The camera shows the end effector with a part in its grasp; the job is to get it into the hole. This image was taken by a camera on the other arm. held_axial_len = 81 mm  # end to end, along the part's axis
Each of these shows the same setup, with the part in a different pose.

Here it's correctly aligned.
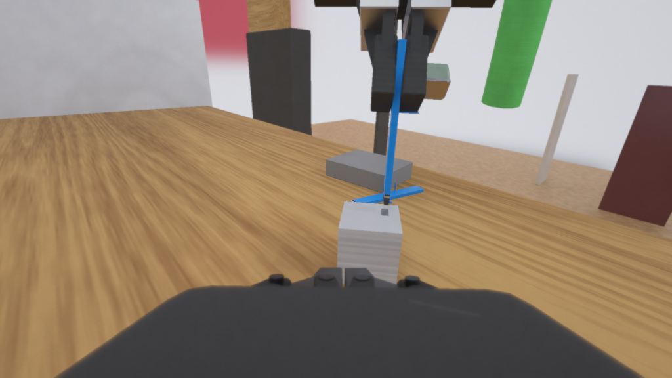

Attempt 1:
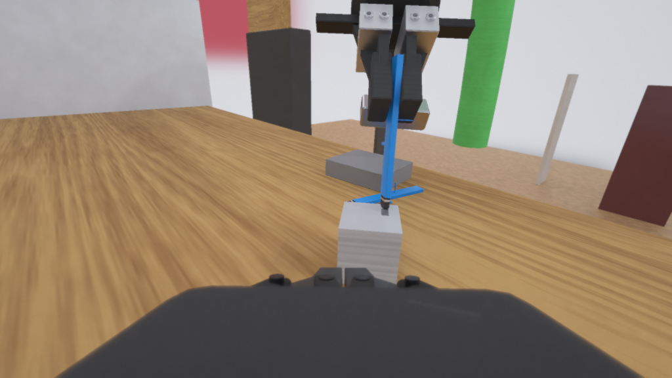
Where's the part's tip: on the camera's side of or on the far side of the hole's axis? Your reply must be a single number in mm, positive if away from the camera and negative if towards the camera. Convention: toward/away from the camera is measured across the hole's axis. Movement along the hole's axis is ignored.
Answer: 4
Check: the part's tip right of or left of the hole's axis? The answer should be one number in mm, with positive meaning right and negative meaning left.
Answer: -1
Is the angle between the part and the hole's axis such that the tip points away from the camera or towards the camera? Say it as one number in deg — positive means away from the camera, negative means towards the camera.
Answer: -10.2
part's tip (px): (384, 208)
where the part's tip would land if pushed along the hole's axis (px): (384, 209)

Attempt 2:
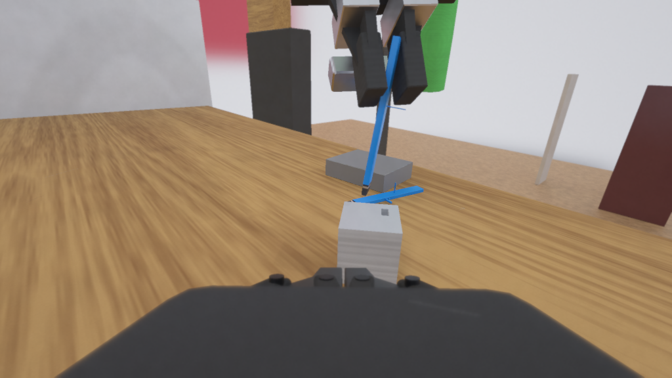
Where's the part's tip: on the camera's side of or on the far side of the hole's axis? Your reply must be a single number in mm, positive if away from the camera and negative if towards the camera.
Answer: 5
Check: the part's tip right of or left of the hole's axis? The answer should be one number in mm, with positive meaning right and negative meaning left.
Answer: -12
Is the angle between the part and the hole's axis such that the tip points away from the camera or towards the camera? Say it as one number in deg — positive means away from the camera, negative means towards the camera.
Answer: -3.3
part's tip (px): (364, 194)
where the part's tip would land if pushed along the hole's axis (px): (363, 206)

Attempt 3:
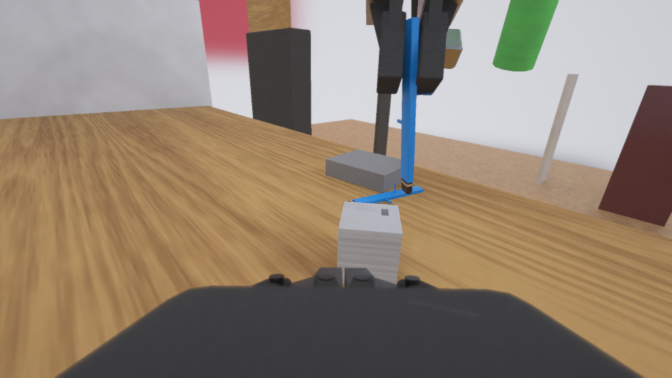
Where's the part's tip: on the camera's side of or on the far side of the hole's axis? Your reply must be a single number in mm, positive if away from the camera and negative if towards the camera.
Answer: -1
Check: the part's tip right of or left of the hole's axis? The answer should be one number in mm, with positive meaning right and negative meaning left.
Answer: 10
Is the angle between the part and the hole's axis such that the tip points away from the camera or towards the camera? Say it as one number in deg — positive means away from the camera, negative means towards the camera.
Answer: 1.6
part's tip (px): (406, 192)
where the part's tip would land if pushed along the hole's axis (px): (403, 215)

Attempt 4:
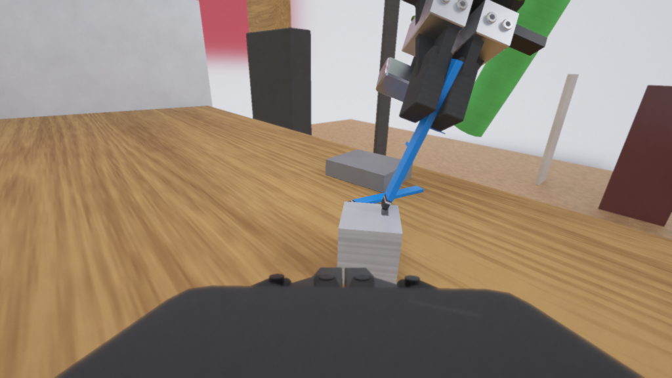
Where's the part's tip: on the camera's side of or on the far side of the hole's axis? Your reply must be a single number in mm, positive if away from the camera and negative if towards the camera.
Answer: 1
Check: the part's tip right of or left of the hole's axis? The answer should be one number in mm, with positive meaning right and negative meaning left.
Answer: -1
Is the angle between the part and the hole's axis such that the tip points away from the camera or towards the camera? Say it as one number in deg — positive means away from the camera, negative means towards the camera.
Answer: 0.0
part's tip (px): (383, 207)
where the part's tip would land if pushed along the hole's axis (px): (383, 210)

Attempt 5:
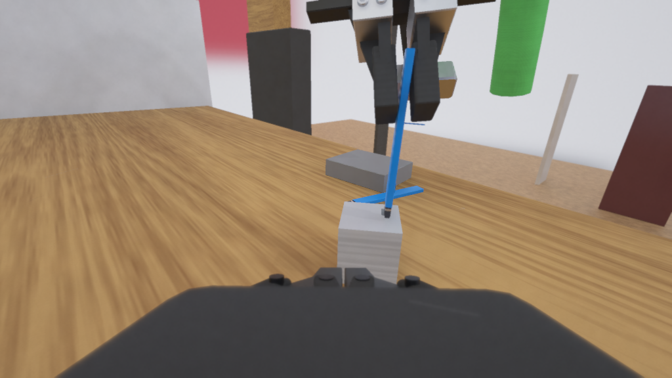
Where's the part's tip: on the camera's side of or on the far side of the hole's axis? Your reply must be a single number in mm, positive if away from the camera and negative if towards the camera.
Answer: -8
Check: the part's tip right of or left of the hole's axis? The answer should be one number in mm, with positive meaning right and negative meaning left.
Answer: 1
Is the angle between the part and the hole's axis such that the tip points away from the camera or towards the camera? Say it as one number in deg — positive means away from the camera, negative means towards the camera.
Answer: 0.0
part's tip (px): (386, 215)
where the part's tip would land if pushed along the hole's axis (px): (386, 218)

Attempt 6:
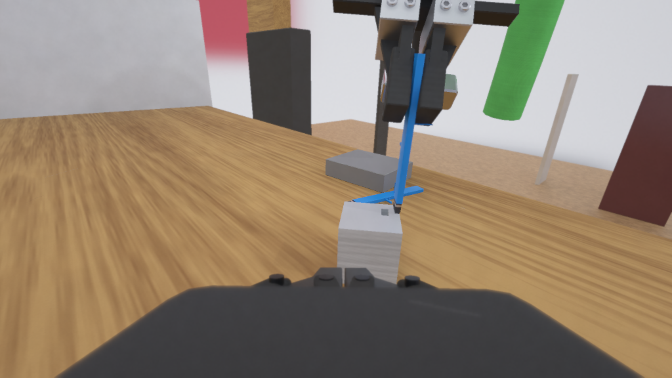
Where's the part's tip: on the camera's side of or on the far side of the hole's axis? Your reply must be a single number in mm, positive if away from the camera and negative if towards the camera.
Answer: 2
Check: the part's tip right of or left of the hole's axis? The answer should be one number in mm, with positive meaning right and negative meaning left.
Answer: 6
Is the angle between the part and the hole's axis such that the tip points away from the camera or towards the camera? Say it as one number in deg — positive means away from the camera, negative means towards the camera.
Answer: 1.8
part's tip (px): (396, 211)
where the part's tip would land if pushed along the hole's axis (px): (396, 211)

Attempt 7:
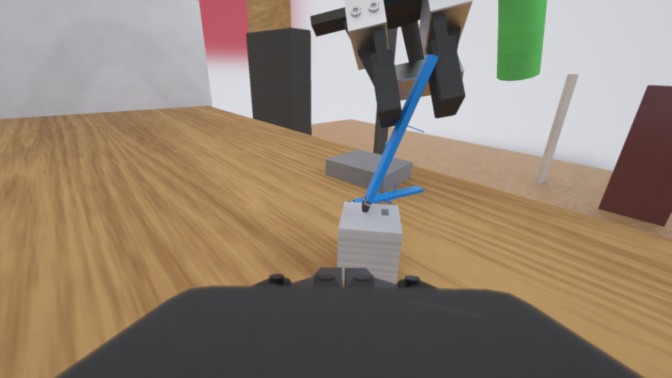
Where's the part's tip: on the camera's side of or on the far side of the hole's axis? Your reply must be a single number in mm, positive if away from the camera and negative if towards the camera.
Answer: -6
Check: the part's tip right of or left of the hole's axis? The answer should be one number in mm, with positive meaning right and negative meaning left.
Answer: -12
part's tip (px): (363, 209)
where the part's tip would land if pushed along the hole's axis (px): (363, 215)
